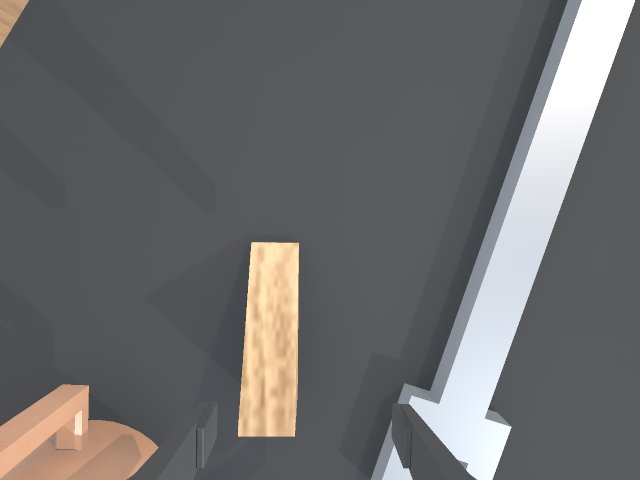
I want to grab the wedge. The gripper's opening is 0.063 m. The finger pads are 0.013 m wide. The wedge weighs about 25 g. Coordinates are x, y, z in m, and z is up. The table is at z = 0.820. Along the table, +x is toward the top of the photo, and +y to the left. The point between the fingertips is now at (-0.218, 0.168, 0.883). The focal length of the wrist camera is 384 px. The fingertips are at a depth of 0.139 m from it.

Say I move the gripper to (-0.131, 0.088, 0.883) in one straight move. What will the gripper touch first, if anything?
Nothing

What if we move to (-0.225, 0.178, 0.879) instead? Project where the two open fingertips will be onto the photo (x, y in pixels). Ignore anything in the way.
(192, 433) and (362, 433)

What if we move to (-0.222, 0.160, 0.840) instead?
(254, 380) and (387, 381)
